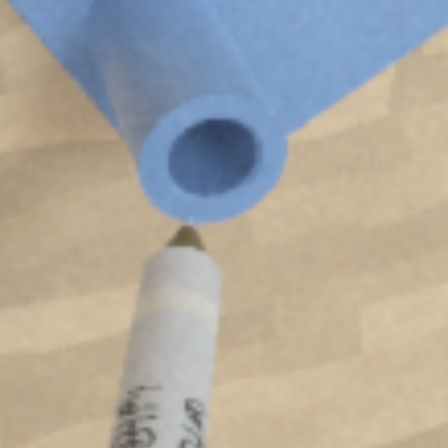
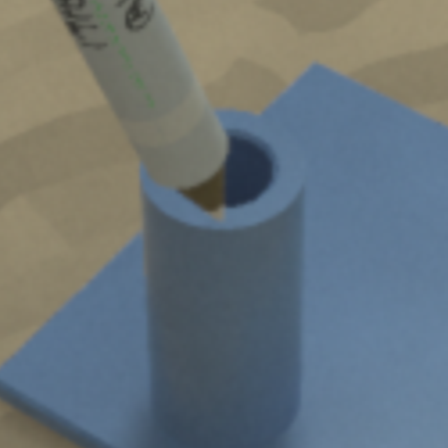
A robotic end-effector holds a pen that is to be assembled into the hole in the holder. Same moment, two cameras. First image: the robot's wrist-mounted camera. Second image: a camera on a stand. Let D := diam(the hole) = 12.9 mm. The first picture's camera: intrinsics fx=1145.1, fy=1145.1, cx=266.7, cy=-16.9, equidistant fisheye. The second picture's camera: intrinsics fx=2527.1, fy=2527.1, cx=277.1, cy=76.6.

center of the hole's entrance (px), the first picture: (214, 160)
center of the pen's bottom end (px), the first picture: (189, 222)
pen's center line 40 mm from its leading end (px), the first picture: (161, 420)
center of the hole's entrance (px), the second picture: (222, 167)
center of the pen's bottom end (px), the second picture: (220, 217)
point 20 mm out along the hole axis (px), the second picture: (221, 53)
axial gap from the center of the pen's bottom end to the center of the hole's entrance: 1.2 mm
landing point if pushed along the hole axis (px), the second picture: (220, 224)
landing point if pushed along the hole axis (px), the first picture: (188, 217)
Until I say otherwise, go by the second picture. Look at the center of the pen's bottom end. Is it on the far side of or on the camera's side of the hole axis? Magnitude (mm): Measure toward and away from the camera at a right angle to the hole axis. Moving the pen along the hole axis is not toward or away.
camera's side, 9.8 mm
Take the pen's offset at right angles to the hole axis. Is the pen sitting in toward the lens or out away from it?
in
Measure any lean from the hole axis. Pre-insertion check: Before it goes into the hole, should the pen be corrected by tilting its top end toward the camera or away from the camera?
Its top end should be tilted 4.7° away from the camera.
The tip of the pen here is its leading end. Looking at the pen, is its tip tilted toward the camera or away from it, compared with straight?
away
